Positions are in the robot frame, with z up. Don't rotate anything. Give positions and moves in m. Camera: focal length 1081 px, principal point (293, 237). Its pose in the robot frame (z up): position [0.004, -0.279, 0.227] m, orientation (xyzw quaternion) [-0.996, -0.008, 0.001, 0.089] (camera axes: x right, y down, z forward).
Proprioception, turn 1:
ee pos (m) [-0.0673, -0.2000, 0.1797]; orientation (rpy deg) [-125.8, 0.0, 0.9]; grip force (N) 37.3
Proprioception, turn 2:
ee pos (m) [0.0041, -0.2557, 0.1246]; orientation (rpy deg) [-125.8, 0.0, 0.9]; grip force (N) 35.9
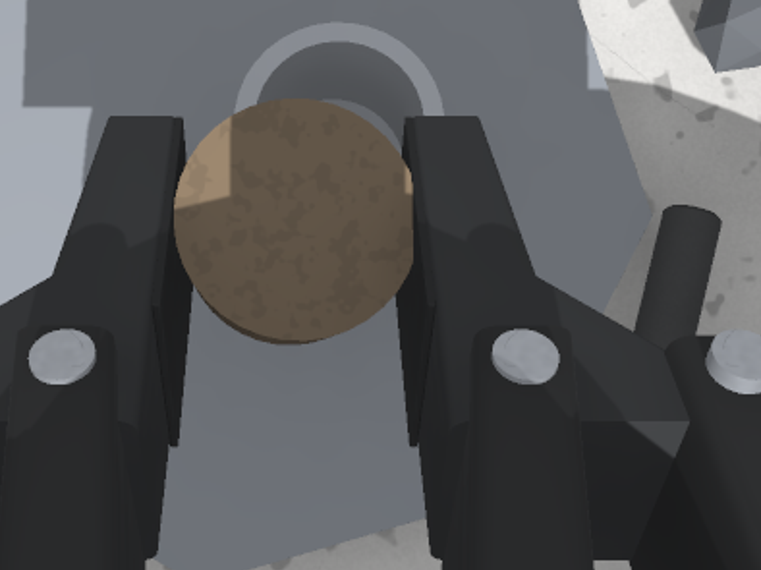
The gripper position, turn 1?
[-0.0673, -0.2000, 0.1797]
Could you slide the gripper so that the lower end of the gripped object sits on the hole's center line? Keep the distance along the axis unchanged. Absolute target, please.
[0.0104, -0.2375, 0.1246]
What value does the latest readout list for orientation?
[-125.8, 0.0, 0.9]
